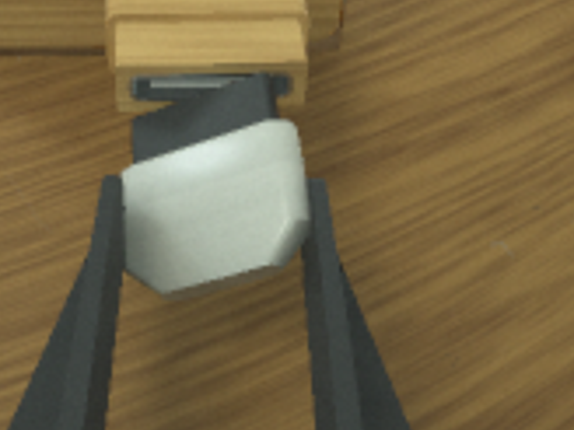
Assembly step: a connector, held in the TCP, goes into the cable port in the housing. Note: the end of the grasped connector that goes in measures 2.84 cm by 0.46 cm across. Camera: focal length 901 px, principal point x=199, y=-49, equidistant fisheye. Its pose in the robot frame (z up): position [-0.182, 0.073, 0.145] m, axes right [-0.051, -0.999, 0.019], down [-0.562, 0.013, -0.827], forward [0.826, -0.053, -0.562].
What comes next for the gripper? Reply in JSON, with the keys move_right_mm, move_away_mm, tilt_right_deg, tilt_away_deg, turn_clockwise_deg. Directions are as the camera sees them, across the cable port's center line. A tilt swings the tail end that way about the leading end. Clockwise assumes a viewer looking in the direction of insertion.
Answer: {"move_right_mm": 2.2, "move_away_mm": -2.0, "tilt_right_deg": -1, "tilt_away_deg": -12, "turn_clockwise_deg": 28}

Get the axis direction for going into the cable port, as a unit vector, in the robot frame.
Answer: [1.00, 0.00, 0.00]

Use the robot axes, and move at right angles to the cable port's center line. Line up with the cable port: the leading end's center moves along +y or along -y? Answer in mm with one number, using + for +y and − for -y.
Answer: -2.1

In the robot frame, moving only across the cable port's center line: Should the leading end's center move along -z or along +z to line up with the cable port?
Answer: +z

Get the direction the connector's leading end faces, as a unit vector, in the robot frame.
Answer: [0.98, 0.04, 0.20]

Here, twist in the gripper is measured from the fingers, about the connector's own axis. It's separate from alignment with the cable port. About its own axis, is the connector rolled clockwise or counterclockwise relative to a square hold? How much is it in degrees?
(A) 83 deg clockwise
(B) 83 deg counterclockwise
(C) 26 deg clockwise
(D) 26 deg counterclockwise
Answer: D

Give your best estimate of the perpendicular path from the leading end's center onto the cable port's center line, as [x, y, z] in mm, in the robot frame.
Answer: [0.0, -2.1, 2.2]
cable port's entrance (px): x=211, y=87
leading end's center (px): x=200, y=100
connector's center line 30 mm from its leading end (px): x=216, y=246
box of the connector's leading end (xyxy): [128, 69, 275, 129]
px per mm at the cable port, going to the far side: 3.9
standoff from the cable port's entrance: 1.3 mm
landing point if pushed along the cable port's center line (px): x=200, y=96
